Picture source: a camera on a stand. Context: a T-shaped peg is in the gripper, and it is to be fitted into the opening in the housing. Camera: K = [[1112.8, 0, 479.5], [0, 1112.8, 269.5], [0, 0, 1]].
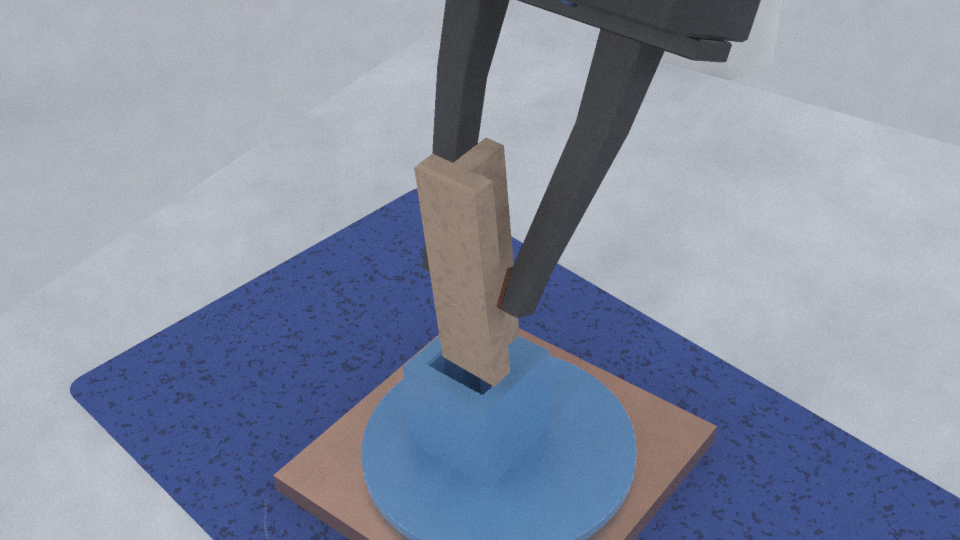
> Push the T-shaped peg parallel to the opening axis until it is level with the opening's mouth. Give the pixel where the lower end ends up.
[490, 366]
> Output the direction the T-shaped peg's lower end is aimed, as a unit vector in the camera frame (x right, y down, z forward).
[0.08, 0.73, 0.68]
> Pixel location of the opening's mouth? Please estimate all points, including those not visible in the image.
[476, 358]
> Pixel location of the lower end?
[490, 353]
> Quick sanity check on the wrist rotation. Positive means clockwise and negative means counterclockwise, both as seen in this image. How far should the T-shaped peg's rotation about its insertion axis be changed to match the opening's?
-2°
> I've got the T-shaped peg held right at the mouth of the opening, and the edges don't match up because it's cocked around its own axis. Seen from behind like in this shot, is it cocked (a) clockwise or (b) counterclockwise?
a
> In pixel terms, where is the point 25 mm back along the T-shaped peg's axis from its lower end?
[485, 303]
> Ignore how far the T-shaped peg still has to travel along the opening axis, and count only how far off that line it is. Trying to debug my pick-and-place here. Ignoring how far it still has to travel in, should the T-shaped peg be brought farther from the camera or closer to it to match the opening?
Farther
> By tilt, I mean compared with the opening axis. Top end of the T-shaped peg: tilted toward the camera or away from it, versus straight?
Toward
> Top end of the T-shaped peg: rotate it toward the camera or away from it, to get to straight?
Away
